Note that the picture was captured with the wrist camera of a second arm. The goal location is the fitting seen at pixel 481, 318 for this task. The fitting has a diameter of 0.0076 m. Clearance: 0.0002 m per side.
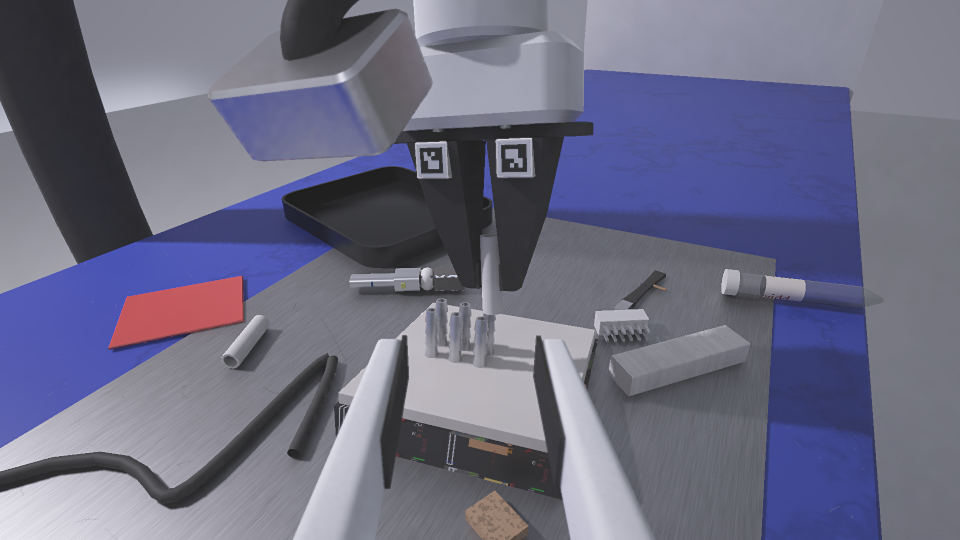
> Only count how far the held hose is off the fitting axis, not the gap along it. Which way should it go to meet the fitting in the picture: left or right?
Left
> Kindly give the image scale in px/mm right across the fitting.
1.9
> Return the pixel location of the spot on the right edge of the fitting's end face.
x=487, y=318
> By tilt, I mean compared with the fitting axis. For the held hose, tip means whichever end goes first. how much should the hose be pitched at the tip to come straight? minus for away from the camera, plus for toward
-6°
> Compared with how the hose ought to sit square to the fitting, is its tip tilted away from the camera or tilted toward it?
Toward it
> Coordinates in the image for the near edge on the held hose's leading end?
x=493, y=315
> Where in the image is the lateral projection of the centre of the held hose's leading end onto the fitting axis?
x=481, y=314
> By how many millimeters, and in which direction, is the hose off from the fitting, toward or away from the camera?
3.8 mm away from the camera
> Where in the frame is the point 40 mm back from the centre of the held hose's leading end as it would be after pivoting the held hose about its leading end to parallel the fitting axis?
x=496, y=239
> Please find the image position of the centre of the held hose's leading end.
x=493, y=312
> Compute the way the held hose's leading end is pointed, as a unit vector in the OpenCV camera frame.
[0.04, 0.97, 0.24]
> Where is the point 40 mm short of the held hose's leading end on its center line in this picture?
x=490, y=237
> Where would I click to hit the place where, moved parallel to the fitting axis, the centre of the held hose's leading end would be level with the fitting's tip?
x=493, y=316
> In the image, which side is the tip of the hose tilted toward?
Right
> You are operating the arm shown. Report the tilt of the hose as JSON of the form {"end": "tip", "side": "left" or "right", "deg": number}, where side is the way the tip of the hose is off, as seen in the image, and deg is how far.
{"end": "tip", "side": "right", "deg": 5}
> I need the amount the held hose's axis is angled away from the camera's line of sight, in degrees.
72°
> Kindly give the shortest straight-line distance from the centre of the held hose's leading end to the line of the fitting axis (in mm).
7.1 mm
